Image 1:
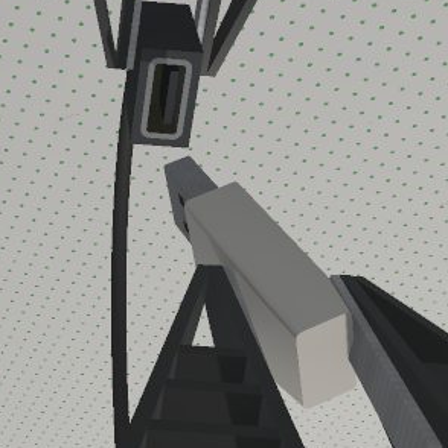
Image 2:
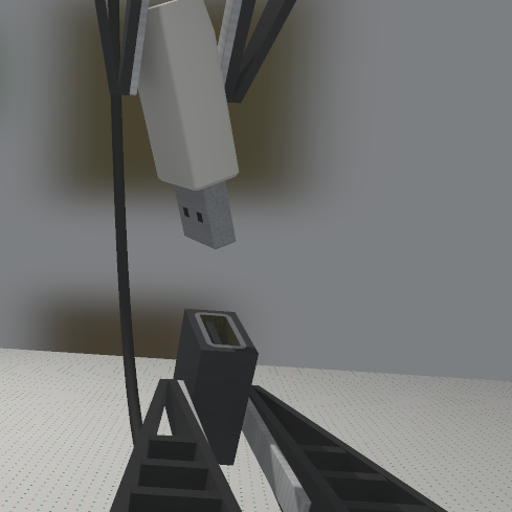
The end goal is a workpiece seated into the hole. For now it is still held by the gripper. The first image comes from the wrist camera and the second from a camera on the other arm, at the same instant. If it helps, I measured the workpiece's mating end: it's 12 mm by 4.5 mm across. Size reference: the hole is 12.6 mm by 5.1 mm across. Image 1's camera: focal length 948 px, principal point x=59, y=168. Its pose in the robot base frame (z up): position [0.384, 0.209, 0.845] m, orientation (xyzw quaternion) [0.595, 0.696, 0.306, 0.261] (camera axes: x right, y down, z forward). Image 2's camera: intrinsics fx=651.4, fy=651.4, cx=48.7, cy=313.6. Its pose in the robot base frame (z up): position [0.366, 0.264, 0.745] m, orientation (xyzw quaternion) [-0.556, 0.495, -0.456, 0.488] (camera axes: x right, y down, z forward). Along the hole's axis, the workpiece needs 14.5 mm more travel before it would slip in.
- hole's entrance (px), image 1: x=165, y=99
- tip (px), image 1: x=181, y=190
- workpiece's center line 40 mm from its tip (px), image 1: x=320, y=353
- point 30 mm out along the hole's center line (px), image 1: x=182, y=189
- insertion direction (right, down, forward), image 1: [0.02, -0.48, 0.88]
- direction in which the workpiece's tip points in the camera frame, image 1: [-0.32, -0.48, 0.81]
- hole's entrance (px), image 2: x=219, y=329
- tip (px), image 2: x=209, y=239
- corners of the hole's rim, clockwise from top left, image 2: x=199, y=314, x=225, y=316, x=241, y=346, x=212, y=344
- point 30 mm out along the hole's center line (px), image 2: x=250, y=167
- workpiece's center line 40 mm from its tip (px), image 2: x=164, y=14
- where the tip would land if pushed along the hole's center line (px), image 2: x=197, y=309
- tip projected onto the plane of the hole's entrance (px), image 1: x=174, y=147
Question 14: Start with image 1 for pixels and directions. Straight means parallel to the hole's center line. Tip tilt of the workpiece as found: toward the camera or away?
As found, the tip is tilted 6° toward the camera.
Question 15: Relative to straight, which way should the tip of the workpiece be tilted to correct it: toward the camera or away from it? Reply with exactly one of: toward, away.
away
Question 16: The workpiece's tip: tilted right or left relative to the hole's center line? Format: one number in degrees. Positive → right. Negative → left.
-19
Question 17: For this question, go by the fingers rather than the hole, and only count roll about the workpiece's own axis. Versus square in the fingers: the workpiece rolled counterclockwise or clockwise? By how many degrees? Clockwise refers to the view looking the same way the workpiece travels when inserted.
counterclockwise, 18°
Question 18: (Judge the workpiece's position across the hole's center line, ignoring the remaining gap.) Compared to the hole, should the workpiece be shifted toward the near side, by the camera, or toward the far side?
Toward the near side, 9 mm.
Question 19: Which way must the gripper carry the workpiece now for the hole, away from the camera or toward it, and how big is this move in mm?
Toward the camera, 9 mm.
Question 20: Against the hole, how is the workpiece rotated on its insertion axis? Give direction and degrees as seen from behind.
Anticlockwise 18°
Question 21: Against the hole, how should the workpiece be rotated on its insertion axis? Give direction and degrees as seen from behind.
Clockwise 18°
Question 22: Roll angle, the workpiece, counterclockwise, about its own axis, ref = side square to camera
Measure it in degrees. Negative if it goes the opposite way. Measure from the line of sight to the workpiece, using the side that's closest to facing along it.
-23
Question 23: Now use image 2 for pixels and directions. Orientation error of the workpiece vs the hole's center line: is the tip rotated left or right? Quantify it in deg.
right, 19°
